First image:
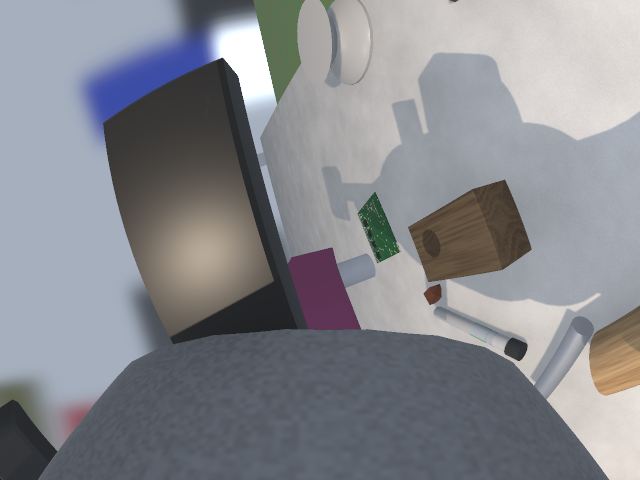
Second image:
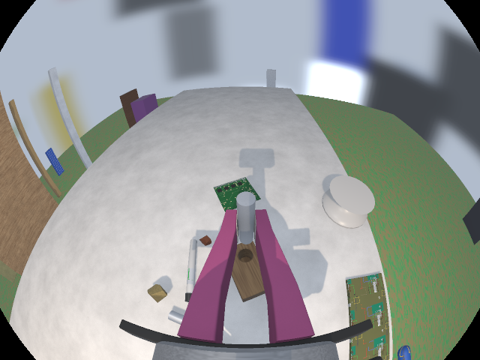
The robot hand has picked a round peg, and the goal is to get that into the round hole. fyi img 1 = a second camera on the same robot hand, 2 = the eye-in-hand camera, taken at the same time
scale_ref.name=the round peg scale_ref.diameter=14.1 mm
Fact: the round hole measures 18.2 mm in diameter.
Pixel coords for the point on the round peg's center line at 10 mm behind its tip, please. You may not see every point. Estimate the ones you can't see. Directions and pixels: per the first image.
(353, 271)
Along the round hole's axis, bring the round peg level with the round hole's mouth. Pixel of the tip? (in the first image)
(428, 242)
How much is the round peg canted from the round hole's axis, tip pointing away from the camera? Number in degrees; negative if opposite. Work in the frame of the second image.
0
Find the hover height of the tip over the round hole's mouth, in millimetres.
43.9
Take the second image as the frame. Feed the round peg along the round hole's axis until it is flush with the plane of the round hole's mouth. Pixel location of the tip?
(246, 254)
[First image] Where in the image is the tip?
(369, 265)
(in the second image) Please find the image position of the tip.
(246, 238)
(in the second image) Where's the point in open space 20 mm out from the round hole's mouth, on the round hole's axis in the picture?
(245, 248)
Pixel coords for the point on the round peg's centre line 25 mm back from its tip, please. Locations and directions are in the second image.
(246, 225)
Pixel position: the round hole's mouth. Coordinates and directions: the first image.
(429, 243)
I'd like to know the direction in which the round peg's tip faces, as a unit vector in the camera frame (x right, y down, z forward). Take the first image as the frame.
[0.93, -0.30, 0.23]
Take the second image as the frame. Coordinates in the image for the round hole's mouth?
(245, 254)
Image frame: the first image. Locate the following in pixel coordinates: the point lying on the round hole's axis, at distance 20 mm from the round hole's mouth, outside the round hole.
(404, 253)
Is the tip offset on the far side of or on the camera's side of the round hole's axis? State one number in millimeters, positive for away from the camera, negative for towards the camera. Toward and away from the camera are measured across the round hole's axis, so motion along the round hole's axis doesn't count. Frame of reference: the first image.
0.3
